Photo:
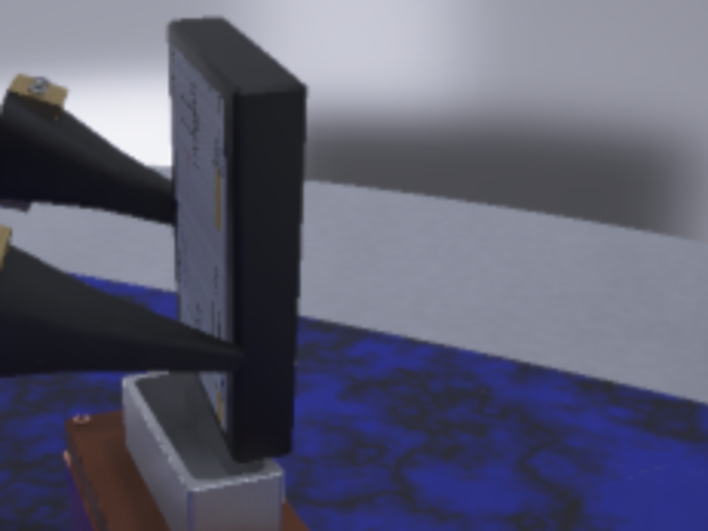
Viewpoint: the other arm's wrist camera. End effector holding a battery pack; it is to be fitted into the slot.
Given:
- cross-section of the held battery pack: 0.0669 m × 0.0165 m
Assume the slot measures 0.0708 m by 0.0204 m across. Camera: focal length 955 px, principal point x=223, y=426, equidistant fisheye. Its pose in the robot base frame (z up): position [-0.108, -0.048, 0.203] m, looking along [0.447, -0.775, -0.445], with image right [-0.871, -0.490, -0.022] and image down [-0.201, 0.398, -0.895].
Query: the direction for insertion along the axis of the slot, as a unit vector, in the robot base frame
[0.00, 0.00, -1.00]
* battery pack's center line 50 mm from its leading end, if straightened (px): x=226, y=221
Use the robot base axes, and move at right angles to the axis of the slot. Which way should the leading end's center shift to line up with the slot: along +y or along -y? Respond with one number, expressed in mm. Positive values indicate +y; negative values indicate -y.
7.5
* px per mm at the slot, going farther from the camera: 1.5
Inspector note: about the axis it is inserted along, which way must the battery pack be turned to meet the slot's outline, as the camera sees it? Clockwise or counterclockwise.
counterclockwise
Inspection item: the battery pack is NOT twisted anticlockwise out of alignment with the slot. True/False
True
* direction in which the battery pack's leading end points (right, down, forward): [0.00, 0.79, 0.61]
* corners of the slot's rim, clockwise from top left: x=131, y=379, x=192, y=369, x=270, y=469, x=195, y=483
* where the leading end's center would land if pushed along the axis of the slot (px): x=230, y=415
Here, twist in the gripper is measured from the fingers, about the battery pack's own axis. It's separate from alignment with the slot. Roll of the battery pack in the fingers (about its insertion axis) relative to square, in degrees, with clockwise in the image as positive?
-14.2°
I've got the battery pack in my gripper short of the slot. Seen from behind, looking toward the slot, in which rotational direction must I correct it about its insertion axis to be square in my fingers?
Clockwise
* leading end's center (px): x=230, y=390
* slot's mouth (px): x=193, y=419
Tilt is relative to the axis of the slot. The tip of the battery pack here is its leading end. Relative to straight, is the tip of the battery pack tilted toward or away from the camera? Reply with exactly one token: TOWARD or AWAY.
AWAY
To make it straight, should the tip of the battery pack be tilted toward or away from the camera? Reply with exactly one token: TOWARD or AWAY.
TOWARD
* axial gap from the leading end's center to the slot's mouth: 7.8 mm
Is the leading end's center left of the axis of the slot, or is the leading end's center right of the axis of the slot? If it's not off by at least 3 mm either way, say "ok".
right
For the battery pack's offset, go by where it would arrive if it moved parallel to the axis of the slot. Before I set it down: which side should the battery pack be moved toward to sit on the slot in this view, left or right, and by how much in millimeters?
Left, 10.7 millimeters
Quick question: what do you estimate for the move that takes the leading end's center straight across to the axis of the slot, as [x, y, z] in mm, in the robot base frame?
[8.0, 7.5, 0.0]
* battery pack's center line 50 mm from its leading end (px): x=229, y=233
